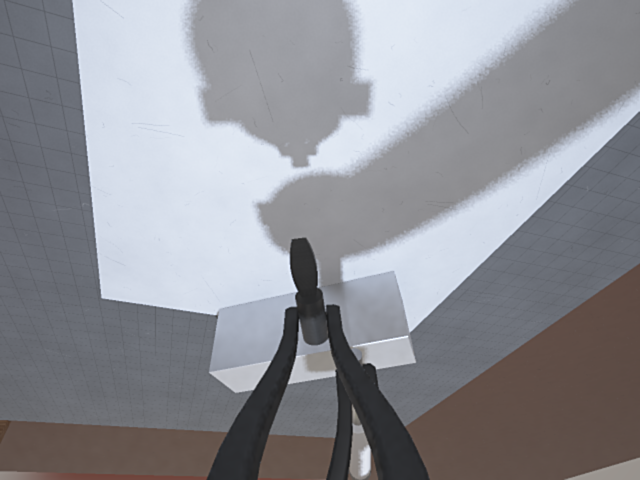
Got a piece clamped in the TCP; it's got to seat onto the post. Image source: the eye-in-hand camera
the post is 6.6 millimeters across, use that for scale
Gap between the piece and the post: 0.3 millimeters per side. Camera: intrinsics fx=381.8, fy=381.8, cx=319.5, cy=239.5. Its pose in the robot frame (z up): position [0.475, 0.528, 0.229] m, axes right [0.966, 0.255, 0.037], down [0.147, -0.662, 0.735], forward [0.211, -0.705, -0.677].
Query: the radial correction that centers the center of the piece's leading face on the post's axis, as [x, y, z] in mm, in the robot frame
[15.0, 5.9, 5.3]

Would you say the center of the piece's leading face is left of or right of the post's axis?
left

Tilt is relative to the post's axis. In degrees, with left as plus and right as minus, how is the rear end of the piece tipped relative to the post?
+1.9°

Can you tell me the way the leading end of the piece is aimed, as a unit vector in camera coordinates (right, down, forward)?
[0.13, 0.86, 0.49]

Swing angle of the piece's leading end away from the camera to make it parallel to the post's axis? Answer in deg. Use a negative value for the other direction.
11.3

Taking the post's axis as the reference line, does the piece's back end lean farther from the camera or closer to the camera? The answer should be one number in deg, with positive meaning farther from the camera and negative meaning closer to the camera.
11.3

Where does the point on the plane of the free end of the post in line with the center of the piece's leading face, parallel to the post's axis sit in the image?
(317,346)

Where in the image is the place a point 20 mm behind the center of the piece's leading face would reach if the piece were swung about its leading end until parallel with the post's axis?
(311,307)

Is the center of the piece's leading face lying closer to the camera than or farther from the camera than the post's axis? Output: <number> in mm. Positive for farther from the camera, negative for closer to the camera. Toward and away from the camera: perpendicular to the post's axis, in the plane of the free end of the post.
6

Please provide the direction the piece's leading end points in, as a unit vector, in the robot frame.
[0.35, -0.88, 0.31]

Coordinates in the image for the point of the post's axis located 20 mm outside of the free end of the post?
(353,327)

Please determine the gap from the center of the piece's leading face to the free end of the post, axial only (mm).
8

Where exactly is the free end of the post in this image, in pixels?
(354,354)

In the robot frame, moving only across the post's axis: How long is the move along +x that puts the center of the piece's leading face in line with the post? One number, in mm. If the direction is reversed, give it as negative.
15

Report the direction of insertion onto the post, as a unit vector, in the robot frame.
[0.33, -0.94, 0.11]

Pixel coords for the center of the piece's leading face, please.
(316,336)

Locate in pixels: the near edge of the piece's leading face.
(316,346)

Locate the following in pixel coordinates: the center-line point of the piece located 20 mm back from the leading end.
(309,300)

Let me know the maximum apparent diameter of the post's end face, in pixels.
15

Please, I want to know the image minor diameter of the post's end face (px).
13

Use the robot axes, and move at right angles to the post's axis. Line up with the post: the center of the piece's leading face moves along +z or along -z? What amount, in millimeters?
5 mm +z

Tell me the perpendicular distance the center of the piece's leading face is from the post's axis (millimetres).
17
